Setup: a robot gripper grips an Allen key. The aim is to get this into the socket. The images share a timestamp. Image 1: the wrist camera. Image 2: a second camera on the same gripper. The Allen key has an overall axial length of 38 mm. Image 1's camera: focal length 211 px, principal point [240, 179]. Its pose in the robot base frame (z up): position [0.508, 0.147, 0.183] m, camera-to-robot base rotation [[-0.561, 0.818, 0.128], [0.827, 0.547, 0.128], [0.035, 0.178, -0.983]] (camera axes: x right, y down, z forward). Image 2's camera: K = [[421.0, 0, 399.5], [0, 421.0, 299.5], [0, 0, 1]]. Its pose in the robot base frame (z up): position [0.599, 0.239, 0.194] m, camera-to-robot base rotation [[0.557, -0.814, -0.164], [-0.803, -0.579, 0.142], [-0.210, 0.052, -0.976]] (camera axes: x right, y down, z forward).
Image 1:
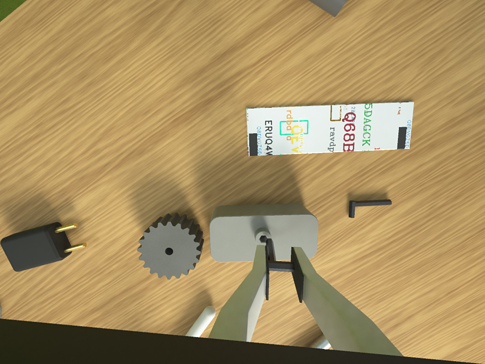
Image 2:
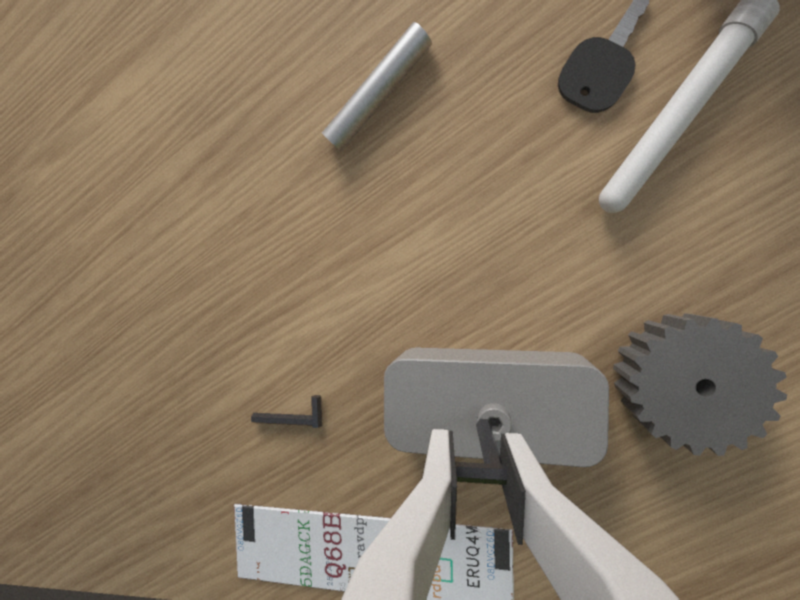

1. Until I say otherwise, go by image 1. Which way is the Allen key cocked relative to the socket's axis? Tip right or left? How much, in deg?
right, 6°

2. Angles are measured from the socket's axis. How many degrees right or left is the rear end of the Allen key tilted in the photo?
6° left.
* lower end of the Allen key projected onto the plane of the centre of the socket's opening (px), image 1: [268, 239]

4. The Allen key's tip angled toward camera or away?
away
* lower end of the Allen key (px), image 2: [483, 424]
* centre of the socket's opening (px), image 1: [263, 238]
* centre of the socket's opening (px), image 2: [494, 425]
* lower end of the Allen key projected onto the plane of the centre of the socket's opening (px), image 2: [483, 422]
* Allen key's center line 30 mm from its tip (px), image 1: [271, 261]
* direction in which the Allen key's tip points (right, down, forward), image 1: [0.09, -0.12, 0.99]
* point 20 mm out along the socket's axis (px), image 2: [494, 446]
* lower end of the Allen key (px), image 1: [269, 241]

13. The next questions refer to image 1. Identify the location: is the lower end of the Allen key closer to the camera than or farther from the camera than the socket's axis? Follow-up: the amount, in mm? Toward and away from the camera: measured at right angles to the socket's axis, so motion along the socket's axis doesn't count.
farther, 2 mm

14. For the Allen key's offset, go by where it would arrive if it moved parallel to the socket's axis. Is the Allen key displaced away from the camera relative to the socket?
Yes

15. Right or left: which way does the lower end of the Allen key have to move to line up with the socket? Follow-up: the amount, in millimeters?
left, 4 mm

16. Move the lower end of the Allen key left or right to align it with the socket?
left
